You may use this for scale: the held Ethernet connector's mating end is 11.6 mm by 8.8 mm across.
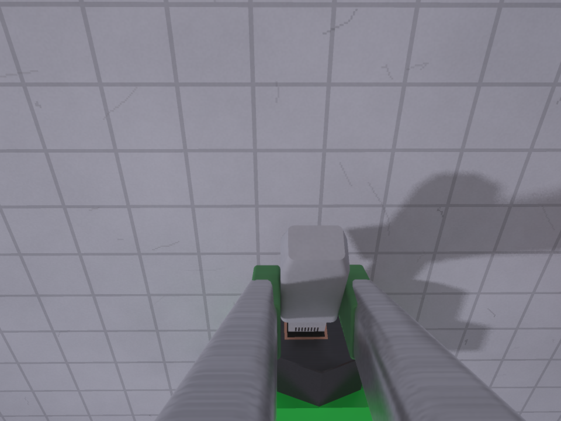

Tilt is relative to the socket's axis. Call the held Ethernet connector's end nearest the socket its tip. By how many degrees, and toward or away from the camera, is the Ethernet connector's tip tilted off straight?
20 degrees, away from the camera.
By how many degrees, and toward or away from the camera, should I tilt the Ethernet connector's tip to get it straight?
20 degrees, toward the camera.
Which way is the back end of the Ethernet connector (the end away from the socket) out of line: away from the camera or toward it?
Toward it
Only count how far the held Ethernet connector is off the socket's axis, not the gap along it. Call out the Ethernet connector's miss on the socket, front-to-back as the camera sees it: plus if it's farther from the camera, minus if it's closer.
+0.7 mm
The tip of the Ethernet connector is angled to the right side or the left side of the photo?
It is angled to the left side.
